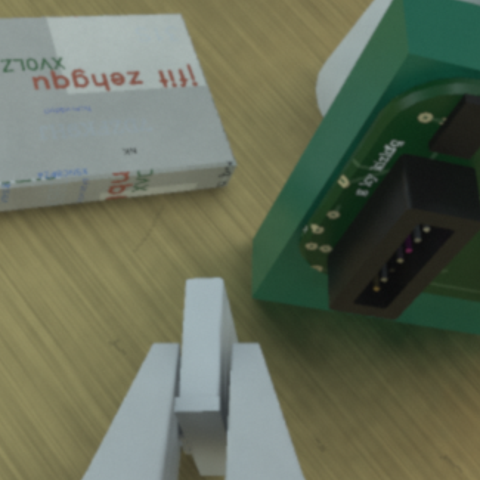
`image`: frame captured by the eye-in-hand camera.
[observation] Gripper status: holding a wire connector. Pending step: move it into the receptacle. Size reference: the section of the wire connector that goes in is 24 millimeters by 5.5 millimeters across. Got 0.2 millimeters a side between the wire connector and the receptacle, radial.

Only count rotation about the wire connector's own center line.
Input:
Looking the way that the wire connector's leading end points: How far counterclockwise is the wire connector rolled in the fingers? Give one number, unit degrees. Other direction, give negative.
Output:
5

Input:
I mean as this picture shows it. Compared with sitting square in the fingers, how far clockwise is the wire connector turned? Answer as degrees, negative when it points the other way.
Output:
-5
